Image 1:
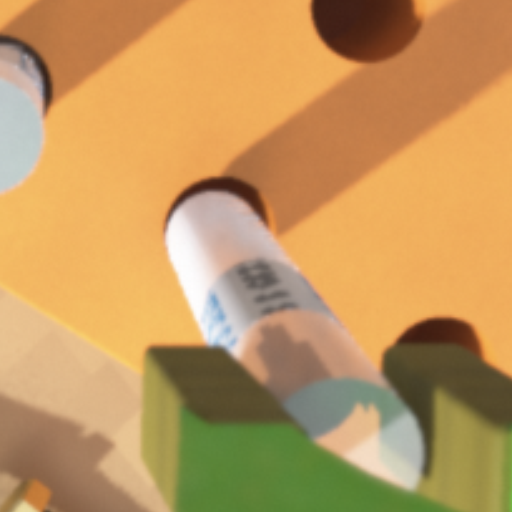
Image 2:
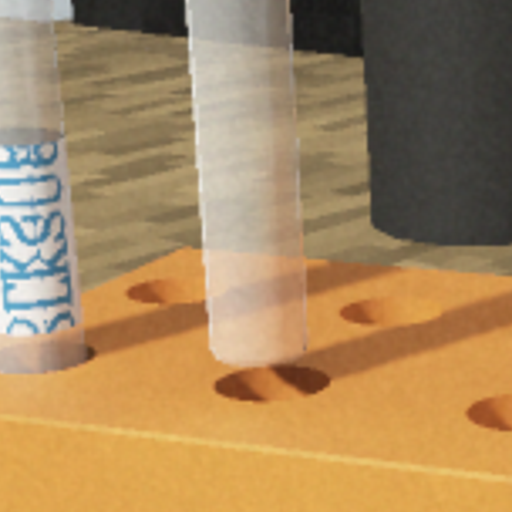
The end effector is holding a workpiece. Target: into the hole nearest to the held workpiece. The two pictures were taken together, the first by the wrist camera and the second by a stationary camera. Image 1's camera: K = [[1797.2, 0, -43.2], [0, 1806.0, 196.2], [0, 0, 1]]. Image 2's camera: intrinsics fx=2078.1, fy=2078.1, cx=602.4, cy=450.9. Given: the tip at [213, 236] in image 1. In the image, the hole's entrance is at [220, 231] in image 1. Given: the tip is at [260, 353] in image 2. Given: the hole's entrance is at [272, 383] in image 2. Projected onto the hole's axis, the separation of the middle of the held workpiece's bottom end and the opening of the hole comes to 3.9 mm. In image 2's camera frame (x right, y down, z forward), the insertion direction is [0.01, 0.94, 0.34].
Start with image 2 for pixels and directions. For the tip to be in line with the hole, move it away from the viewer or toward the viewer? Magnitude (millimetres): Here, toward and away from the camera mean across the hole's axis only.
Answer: 0.0 mm

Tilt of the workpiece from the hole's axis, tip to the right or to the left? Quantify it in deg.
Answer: 0°

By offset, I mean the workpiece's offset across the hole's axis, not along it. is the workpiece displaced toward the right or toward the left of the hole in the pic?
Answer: toward the left

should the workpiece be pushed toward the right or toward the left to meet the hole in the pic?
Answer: toward the right
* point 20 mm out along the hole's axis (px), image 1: [236, 259]
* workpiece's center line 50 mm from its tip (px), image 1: [264, 322]
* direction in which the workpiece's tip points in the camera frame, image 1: [0.04, -0.15, 0.99]
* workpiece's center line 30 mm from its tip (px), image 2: [245, 110]
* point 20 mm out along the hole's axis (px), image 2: [261, 225]
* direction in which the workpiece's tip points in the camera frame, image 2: [0.00, 0.94, 0.34]
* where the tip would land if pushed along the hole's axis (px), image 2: [262, 384]
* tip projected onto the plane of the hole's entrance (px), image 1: [210, 231]
